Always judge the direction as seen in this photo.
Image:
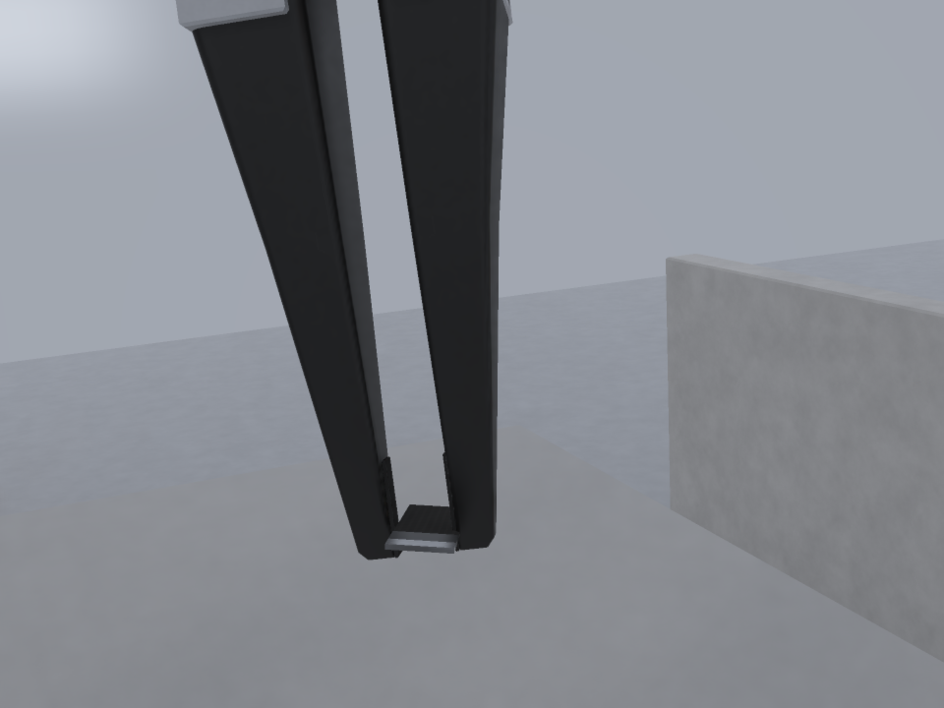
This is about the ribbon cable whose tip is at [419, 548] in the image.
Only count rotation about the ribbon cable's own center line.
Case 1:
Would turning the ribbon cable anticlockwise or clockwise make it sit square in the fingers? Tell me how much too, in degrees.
anticlockwise, 10°
